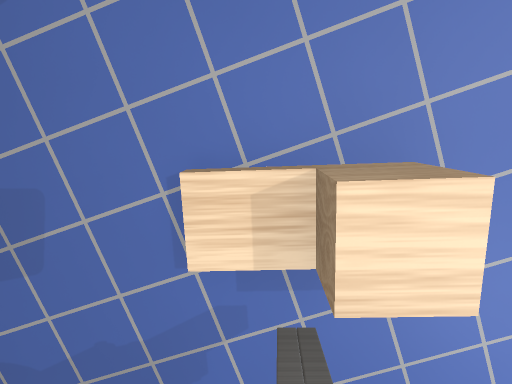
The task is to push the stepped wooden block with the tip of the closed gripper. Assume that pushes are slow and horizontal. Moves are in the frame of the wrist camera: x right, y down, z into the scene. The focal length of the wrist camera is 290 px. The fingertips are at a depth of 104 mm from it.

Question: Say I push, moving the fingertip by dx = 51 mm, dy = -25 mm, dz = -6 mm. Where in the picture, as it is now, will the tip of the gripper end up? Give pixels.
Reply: (451, 279)

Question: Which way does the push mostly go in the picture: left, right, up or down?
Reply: right

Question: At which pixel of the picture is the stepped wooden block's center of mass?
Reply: (344, 224)

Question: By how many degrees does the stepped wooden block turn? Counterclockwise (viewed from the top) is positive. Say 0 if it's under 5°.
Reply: 12
